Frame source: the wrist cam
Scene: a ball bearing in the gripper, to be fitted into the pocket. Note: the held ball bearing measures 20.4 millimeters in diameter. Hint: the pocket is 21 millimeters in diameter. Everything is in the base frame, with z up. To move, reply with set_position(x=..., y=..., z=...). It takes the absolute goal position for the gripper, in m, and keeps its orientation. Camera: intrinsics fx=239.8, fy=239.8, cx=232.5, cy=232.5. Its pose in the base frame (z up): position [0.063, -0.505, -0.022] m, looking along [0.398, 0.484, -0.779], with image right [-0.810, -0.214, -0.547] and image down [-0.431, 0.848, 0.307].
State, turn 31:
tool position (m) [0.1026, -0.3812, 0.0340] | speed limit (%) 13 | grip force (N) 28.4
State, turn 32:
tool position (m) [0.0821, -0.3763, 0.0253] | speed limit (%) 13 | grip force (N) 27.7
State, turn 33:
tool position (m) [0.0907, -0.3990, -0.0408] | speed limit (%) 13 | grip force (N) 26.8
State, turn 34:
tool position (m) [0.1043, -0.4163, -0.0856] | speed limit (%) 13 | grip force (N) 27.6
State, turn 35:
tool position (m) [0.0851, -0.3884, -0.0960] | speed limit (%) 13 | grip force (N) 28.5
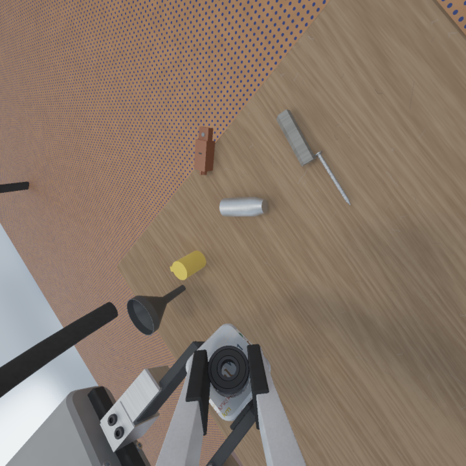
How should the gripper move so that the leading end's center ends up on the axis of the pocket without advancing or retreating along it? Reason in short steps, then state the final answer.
Now at [0.0851, -0.3884, -0.0960]
Move by [-0.0001, 0.0000, 0.0000]
x: 0.0851 - 0.0001 = 0.0850
y: -0.3884 + 0.0000 = -0.3884
z: -0.0960 + 0.0000 = -0.0960
So: set_position(x=0.0850, y=-0.3884, z=-0.0960)
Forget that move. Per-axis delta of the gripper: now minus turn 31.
[-0.0175, -0.0072, -0.1300]
